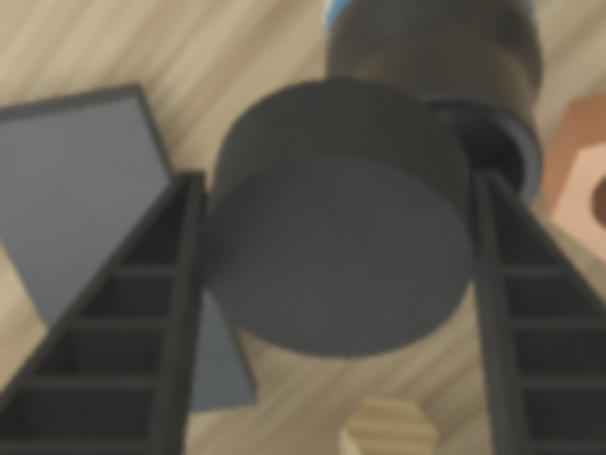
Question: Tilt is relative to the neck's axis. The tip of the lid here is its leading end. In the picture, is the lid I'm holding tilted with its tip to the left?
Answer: No

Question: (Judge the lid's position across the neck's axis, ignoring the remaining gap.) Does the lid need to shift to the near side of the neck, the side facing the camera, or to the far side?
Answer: far

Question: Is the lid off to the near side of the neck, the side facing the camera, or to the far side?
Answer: near

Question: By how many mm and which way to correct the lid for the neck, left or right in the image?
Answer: 12 mm right
